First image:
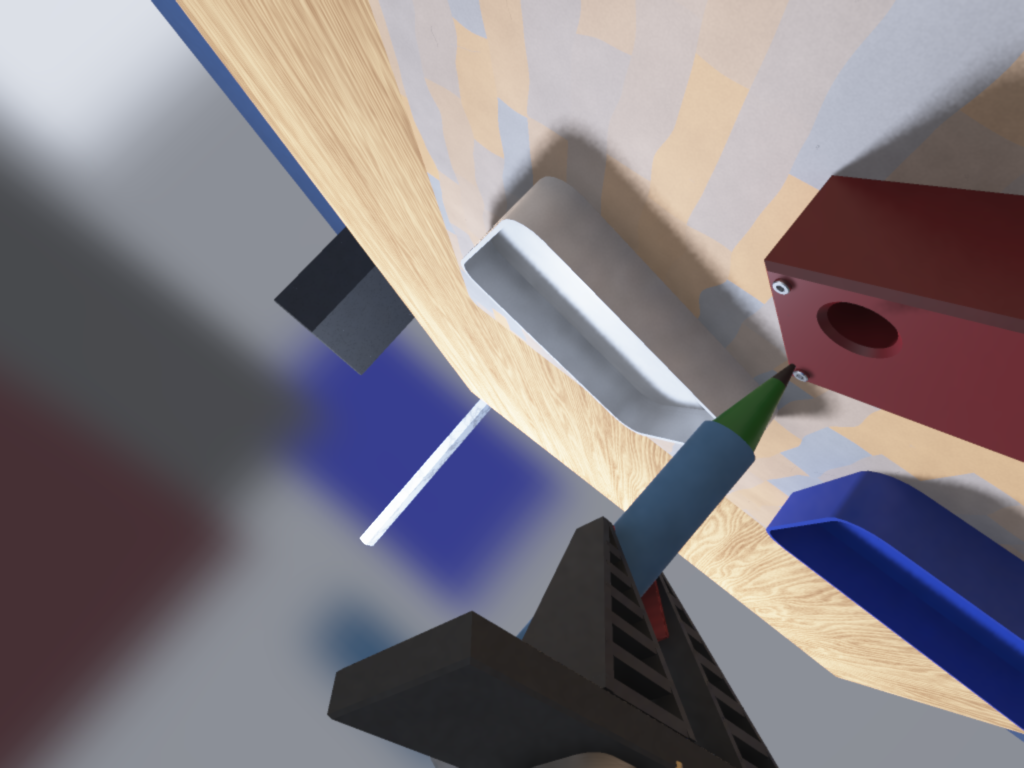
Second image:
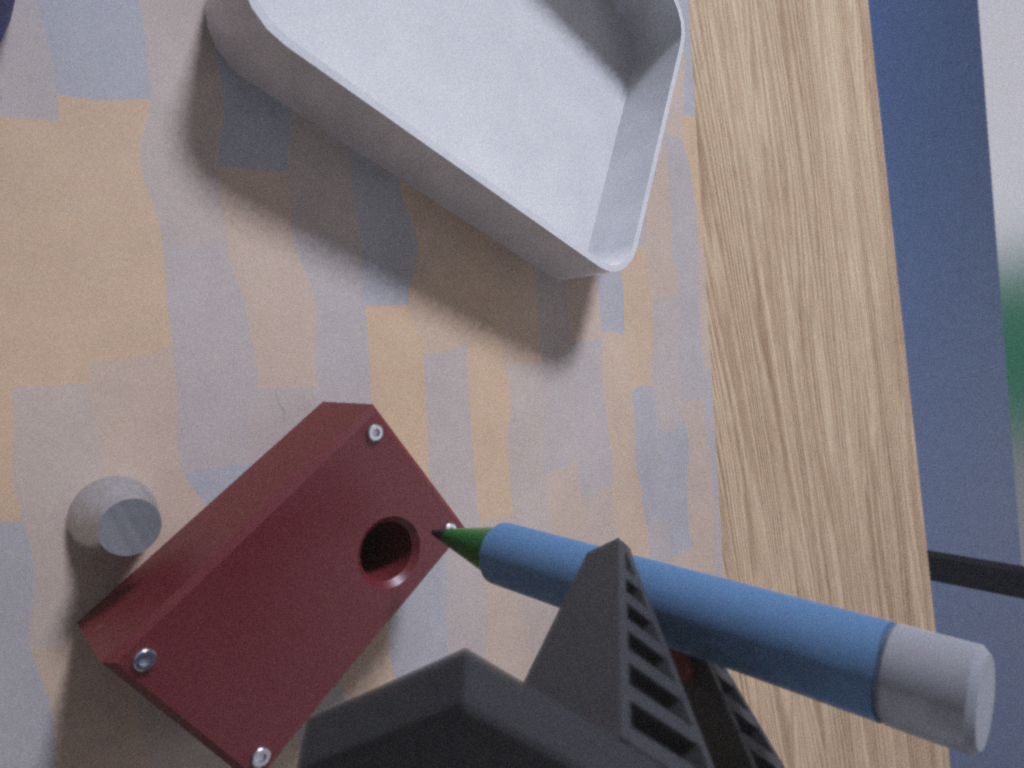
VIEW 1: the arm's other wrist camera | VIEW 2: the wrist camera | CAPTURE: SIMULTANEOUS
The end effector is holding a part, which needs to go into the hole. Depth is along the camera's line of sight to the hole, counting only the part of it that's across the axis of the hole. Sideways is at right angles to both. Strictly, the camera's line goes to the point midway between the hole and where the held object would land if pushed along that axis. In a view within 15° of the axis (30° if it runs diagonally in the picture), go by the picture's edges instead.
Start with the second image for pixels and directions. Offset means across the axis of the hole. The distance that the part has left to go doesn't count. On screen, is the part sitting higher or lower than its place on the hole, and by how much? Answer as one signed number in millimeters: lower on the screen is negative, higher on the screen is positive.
+8.7 mm
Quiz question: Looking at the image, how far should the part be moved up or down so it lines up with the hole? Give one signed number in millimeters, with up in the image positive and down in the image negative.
-8.7 mm
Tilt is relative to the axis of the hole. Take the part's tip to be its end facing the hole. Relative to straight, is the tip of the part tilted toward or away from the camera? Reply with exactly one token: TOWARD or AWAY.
TOWARD
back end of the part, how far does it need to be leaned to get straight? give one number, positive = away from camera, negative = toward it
-4°
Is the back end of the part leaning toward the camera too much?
No
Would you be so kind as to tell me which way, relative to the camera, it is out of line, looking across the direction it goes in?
Away from the camera
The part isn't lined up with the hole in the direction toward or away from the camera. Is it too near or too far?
Too far
